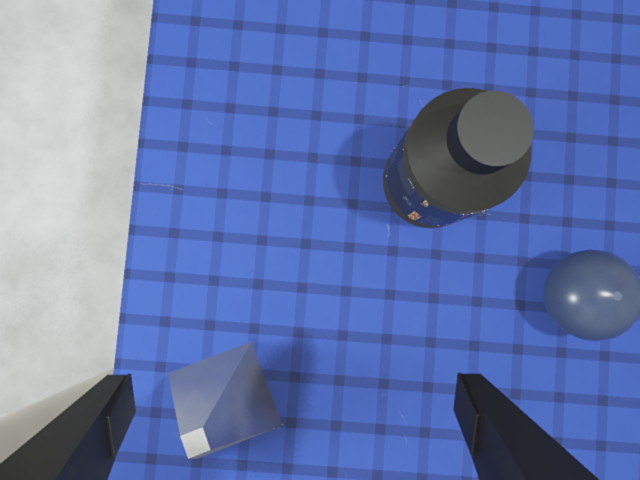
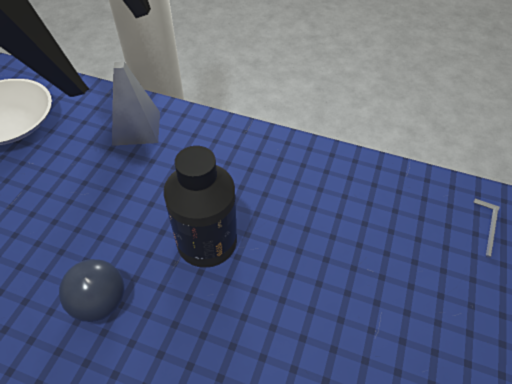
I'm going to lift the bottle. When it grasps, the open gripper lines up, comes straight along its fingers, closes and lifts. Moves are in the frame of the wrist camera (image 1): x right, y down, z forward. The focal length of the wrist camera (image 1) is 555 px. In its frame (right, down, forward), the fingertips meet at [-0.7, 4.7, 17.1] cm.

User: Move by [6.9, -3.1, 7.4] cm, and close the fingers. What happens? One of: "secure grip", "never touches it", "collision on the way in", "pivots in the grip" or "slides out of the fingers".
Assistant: never touches it

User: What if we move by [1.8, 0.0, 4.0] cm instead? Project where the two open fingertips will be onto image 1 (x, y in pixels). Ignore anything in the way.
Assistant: [217, 363] and [477, 362]

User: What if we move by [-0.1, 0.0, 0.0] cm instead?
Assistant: [130, 392] and [451, 391]

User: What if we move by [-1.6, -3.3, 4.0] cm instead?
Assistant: [126, 276] and [387, 276]

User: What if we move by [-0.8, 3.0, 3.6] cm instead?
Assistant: [143, 448] and [409, 446]
